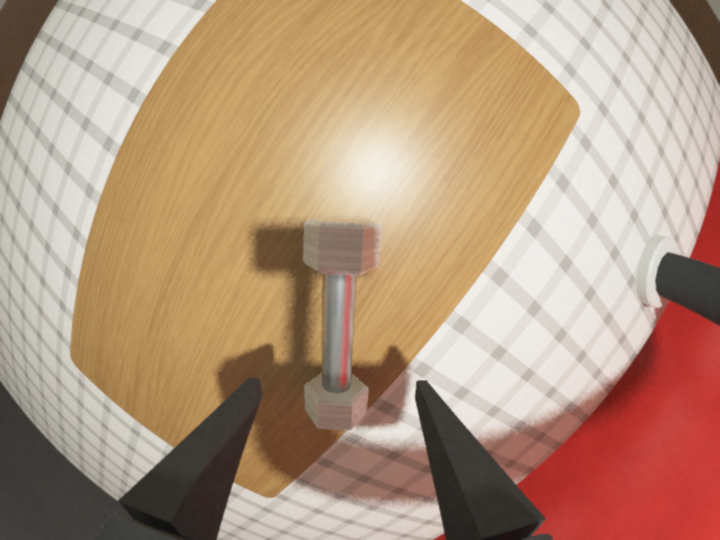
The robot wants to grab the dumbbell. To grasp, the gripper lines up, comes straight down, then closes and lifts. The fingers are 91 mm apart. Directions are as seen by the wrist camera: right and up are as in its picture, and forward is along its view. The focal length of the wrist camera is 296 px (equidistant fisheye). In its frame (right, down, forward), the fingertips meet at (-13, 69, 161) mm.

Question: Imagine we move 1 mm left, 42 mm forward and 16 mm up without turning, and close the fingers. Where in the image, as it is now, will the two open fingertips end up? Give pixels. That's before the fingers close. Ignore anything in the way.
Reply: (275, 343) and (403, 344)

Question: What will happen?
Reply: The fingers miss it, and close on air.
